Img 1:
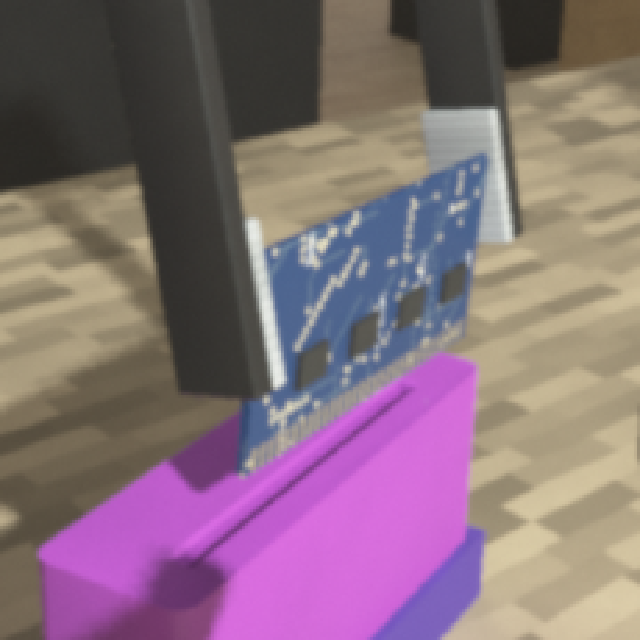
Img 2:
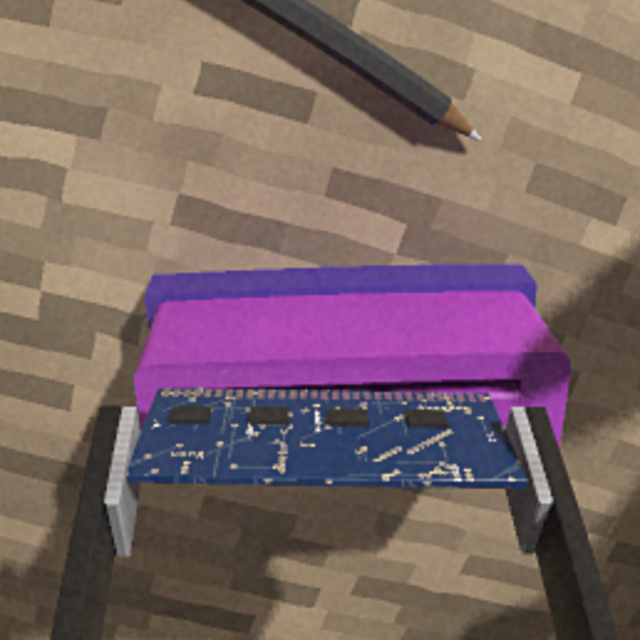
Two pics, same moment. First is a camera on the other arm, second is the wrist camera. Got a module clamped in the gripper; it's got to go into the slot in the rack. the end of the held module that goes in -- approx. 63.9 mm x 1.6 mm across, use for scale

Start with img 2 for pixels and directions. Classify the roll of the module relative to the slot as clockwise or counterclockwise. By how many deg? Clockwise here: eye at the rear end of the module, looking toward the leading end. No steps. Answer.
Clockwise, 2 deg
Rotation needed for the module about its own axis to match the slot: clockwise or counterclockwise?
Counterclockwise
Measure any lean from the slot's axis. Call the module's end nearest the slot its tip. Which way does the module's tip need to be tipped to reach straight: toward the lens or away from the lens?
Toward the lens, by 3°.
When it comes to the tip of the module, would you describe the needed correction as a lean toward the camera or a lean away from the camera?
Toward
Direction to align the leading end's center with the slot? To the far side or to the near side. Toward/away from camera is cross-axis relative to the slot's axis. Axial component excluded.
Far side
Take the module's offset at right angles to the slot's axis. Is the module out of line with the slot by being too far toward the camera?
Yes
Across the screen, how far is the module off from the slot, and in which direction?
8 mm to the left
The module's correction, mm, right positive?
8 mm
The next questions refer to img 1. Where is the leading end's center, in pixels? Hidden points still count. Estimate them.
[362, 398]
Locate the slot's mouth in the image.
[308, 460]
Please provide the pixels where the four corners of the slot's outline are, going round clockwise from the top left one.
[172, 556], [400, 379], [416, 383], [191, 563]
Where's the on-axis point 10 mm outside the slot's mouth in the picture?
[310, 401]
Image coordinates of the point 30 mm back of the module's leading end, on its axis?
[383, 217]
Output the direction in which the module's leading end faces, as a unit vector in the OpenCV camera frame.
[-0.11, 0.93, 0.36]
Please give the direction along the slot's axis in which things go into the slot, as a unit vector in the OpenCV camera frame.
[-0.04, 0.93, 0.36]
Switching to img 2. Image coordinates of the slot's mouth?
[364, 392]
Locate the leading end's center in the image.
[324, 393]
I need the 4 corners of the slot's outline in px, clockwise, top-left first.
[202, 391], [521, 381], [520, 394], [203, 405]
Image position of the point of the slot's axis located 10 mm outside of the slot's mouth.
[369, 416]
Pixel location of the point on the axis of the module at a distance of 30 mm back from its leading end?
[327, 472]
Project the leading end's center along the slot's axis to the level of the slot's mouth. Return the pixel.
[322, 374]
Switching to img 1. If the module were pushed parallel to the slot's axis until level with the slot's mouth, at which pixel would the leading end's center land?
[360, 445]
